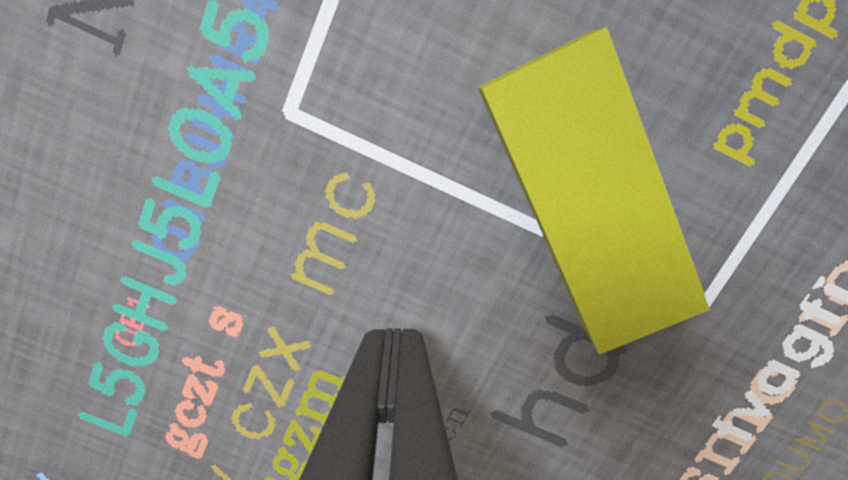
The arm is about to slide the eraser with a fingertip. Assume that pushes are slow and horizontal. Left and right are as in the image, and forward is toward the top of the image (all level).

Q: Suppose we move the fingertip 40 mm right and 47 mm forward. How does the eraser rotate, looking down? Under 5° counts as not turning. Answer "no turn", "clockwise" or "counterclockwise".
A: clockwise
